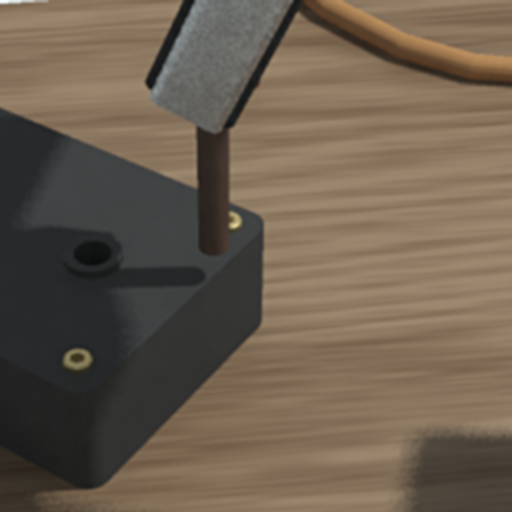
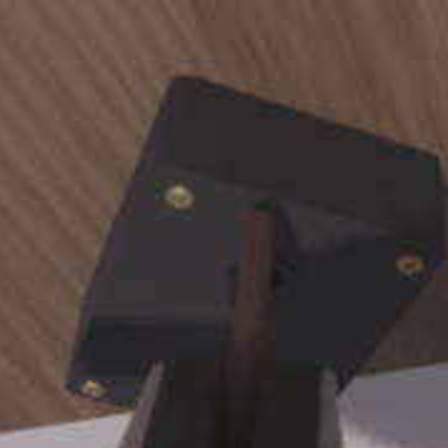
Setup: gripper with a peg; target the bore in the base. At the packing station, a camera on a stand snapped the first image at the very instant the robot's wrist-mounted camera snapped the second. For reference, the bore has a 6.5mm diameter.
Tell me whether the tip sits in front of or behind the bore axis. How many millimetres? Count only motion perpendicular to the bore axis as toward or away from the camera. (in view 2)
20.7 mm in front
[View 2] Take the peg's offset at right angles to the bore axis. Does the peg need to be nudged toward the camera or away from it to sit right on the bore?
Away from it
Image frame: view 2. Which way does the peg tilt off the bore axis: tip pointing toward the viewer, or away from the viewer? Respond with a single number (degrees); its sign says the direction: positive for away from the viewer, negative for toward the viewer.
0
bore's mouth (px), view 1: [92, 252]
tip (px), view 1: [214, 246]
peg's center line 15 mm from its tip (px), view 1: [213, 171]
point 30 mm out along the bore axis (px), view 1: [79, 100]
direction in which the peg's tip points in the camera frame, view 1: [0.01, 0.71, 0.70]
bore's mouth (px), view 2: [267, 279]
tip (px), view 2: [260, 221]
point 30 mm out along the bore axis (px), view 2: [255, 425]
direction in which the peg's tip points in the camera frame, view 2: [0.03, -0.77, 0.64]
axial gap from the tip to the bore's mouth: 4.8 mm
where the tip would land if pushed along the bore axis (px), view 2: [262, 199]
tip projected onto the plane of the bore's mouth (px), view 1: [214, 269]
